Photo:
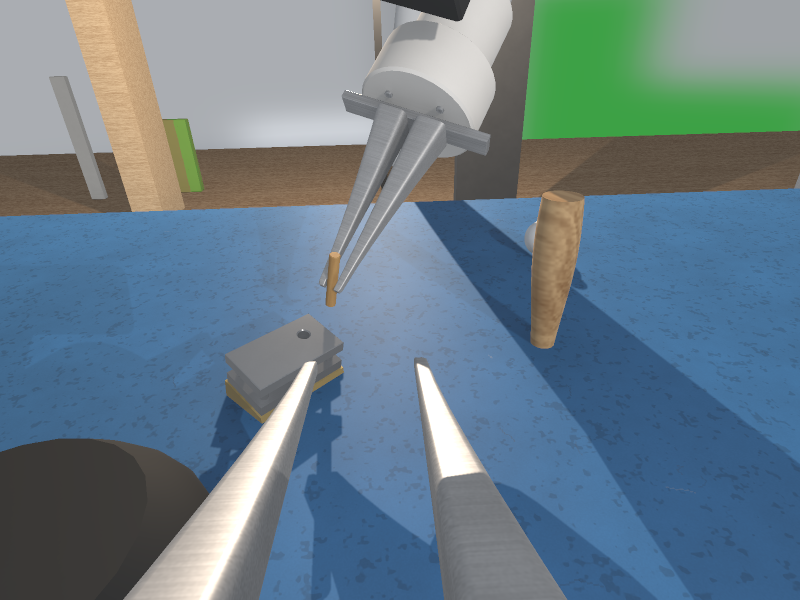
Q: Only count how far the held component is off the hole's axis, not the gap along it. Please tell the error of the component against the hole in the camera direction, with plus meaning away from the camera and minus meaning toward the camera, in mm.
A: +23.2 mm

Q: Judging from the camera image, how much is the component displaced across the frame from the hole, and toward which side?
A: 14.0 mm toward the right

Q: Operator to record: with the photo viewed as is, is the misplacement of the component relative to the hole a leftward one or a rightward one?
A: Rightward
